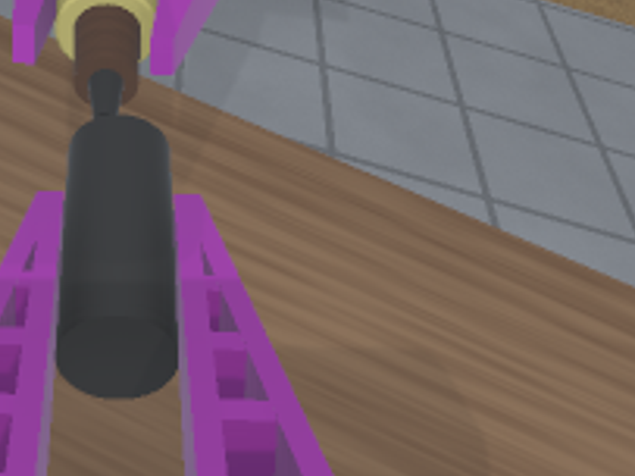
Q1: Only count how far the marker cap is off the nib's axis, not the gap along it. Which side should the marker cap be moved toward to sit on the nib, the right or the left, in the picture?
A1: left
